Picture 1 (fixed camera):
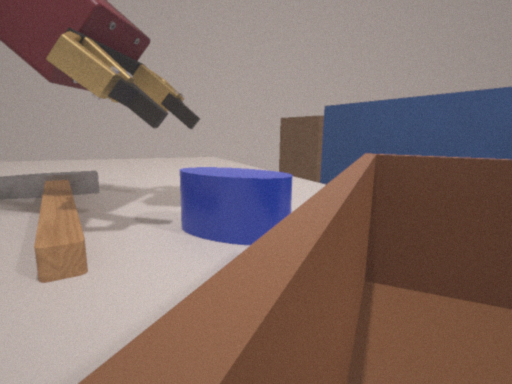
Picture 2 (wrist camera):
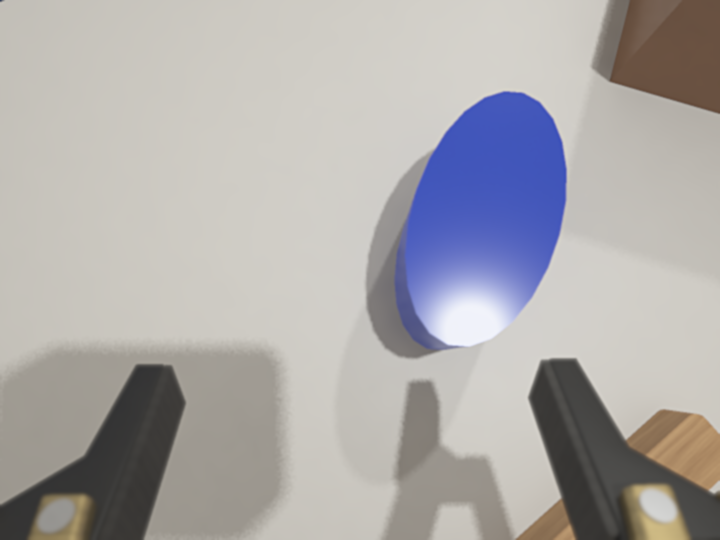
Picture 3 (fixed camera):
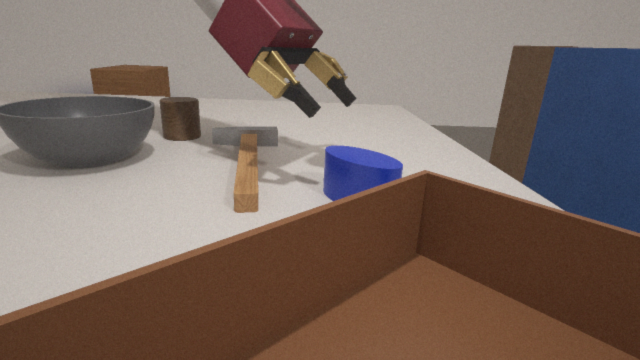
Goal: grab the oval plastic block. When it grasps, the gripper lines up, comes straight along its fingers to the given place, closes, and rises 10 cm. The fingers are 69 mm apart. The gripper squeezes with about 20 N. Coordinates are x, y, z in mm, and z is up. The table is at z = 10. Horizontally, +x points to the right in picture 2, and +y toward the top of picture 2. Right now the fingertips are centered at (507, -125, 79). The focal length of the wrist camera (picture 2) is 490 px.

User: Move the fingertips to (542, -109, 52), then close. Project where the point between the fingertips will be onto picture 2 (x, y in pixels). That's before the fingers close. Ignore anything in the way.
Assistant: (491, 311)

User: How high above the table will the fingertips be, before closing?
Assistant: 42 mm

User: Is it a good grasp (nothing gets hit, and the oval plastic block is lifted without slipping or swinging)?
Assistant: No.

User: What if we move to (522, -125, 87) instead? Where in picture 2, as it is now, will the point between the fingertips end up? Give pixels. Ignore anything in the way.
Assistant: (439, 382)

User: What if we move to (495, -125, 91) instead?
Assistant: (285, 383)
